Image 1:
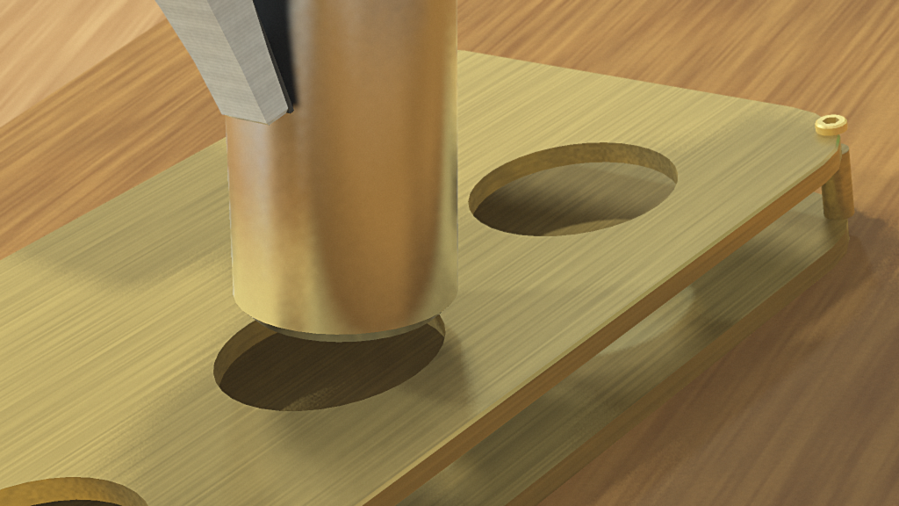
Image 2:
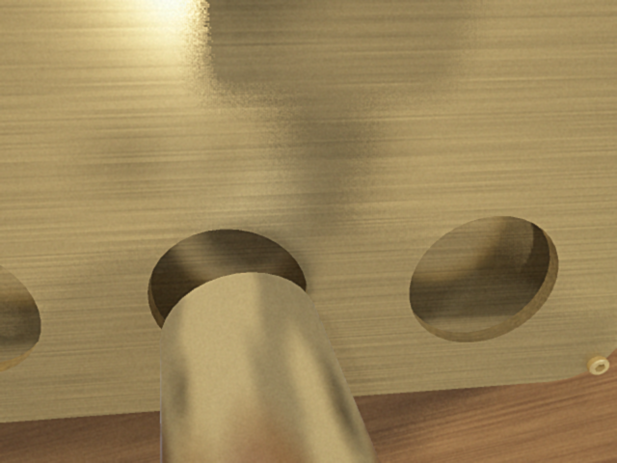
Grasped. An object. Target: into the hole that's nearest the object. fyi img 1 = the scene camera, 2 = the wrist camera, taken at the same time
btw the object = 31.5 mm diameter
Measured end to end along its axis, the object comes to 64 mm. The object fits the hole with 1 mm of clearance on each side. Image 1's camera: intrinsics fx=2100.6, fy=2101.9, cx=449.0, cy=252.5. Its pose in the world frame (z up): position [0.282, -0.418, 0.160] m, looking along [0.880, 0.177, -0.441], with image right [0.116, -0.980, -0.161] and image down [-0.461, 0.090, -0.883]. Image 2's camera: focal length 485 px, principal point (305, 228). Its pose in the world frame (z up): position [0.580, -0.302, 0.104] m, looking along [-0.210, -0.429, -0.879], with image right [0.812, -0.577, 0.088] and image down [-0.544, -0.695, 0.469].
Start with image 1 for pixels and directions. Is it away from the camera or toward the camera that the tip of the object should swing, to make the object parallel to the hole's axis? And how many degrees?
Away, 3°

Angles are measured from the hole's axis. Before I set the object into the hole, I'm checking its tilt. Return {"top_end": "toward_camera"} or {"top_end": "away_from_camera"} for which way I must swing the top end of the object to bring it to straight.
{"top_end": "toward_camera"}

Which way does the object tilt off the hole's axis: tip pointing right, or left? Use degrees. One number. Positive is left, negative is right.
10

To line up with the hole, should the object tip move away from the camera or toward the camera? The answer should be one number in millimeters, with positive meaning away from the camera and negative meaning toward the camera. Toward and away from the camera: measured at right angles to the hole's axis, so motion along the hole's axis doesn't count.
1
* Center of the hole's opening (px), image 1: (329, 348)
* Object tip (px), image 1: (346, 301)
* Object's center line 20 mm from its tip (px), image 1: (343, 167)
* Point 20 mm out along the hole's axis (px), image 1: (302, 223)
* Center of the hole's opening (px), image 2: (229, 298)
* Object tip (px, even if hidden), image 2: (240, 330)
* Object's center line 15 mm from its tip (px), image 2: (252, 387)
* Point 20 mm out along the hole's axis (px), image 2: (223, 366)
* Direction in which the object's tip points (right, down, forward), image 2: [-0.25, -0.51, 0.82]
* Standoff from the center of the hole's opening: 7 mm
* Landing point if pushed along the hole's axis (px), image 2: (241, 308)
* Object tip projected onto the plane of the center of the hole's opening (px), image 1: (355, 344)

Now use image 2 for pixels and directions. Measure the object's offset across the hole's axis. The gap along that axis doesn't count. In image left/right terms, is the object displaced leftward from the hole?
No

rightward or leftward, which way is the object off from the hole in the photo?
rightward

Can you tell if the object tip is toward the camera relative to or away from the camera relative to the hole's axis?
Away

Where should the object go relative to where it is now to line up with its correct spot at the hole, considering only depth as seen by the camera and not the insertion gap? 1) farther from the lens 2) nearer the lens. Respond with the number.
2

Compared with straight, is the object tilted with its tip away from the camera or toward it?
It's tilted with its tip toward the camera.
